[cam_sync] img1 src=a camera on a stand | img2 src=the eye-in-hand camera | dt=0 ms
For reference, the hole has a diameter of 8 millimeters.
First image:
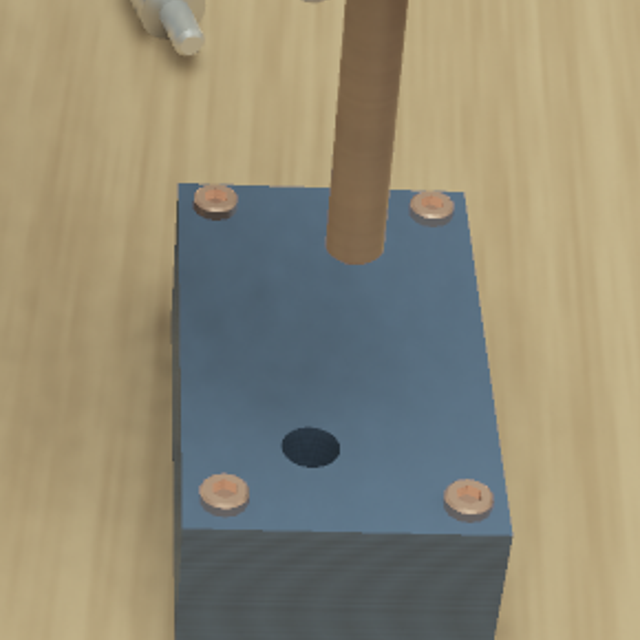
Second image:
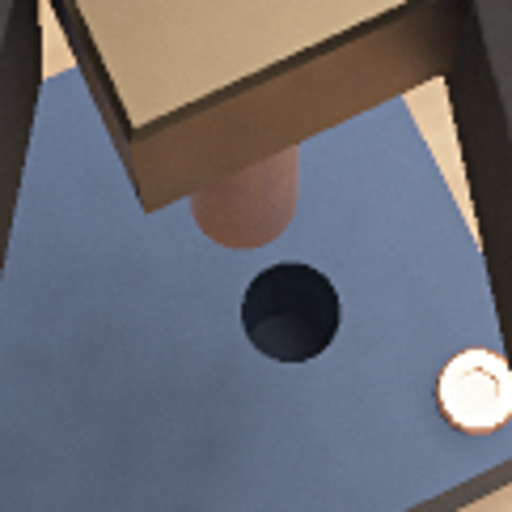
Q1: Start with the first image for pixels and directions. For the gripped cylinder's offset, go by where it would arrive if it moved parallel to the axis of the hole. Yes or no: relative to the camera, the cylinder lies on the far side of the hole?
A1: Yes
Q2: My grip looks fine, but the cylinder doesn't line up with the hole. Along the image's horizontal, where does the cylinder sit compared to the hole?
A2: To the right of it.
